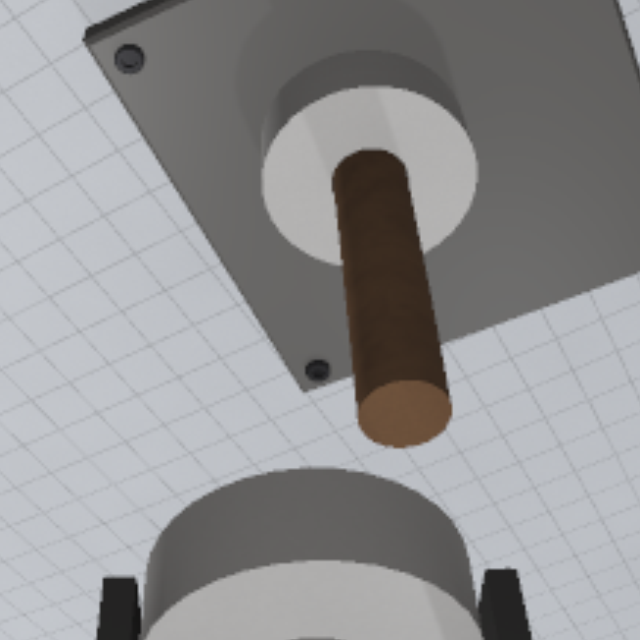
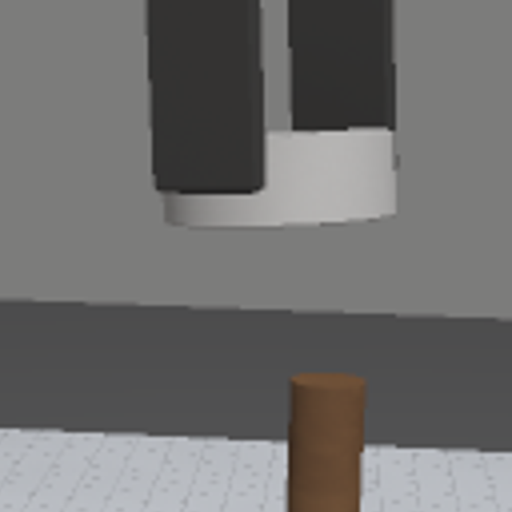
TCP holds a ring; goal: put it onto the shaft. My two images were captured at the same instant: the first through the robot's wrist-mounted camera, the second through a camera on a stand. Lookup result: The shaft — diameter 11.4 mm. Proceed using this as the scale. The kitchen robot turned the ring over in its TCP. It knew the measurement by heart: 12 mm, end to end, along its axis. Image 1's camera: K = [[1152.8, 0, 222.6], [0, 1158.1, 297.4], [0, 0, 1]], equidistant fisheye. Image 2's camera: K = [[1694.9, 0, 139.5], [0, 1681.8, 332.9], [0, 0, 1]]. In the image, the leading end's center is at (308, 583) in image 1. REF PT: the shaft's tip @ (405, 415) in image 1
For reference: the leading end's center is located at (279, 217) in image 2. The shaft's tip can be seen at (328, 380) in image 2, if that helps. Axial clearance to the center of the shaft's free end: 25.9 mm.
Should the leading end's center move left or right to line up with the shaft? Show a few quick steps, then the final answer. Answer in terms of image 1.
Leading end at (308, 583), shaft at (405, 415)
Gap along the axis ≈ 25.9 mm
Pushed straight on, it lands at (300, 405)
Its miss has a component of 103.6 px left
Scale that way ≈ 8.41 px/mm
Offset = 103.6 / 8.41 = 12.3 mm
Answer: Right

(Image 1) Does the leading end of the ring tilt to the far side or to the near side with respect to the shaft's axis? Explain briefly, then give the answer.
If it were straight, the ring would be seen about 53° from end-on
It's seen about 49° from end-on
Its back end leans 53 - 49 = 4° to the near side, so its leading end points to the far side
Answer: Far side

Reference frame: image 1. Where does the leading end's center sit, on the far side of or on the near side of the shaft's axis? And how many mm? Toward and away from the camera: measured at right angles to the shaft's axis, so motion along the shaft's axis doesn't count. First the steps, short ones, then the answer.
Image 1: leading end at (308, 583), shaft at (405, 415)
Image 2: leading end at (279, 217), shaft at (328, 380)
Let g be the gap along the axis, d the offset away from image 1's camera, and s the offset to the right in image 1
s ≈ -12.3 mm
In image 1 it looks 15.7 mm out along the axis: 0.72 g + 0.7 d + 0.04 s = 15.7
In image 2 it looks 23.2 mm out along the axis: 0.98 g - 0.09 d + 0.2 s = 23.2
Solving: g = 25.9 mm, d = -3.5 mm
Answer: Near side, 3.5 mm

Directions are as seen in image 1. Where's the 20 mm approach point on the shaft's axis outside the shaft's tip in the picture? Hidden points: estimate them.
(422, 546)

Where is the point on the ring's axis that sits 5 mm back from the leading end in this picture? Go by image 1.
(309, 621)

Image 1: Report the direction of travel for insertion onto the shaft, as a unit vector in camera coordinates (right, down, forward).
[0.02, -0.63, 0.77]

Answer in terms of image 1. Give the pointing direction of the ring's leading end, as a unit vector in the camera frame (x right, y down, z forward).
[0.02, -0.57, 0.82]

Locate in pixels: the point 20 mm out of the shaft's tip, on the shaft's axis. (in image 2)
(333, 250)

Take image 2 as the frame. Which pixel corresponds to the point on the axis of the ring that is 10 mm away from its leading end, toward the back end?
(276, 148)

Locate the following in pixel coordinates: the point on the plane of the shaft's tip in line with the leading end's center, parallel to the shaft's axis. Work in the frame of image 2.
(273, 392)
